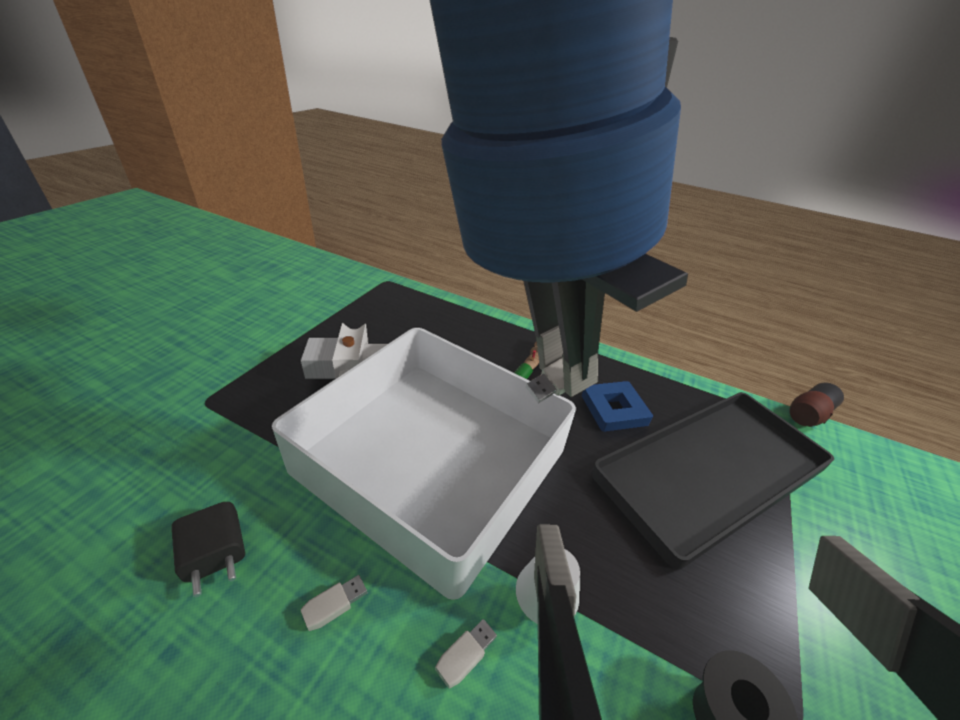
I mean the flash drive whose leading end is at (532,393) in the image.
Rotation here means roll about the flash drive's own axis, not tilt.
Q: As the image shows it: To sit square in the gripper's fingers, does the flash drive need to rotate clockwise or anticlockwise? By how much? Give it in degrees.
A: anticlockwise, 21°
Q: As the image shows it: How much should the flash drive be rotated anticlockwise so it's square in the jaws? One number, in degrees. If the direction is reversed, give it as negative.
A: 21
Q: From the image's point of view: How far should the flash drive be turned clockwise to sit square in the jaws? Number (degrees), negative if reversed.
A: -21
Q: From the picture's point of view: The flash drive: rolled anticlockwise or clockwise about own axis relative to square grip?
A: clockwise
